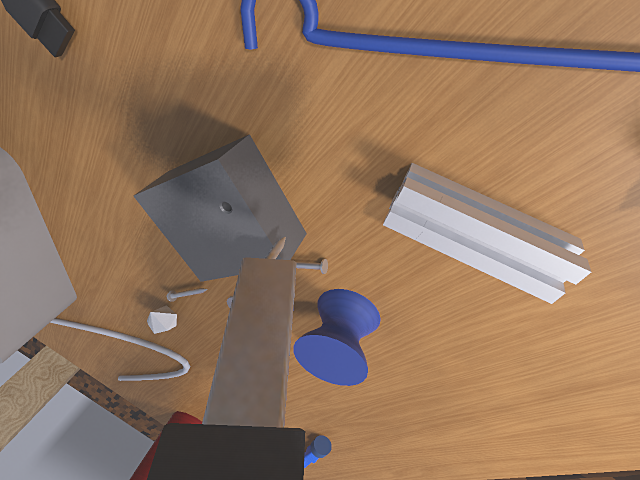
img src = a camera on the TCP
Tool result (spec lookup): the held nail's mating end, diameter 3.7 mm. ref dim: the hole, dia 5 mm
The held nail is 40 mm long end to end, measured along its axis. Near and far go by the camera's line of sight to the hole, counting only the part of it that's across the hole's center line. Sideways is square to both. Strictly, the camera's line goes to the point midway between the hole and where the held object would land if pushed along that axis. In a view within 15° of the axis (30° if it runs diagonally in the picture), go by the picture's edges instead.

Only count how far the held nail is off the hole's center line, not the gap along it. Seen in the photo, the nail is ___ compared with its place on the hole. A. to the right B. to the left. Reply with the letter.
A
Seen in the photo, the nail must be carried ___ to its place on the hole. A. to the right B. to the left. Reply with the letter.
B
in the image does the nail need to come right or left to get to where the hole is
left
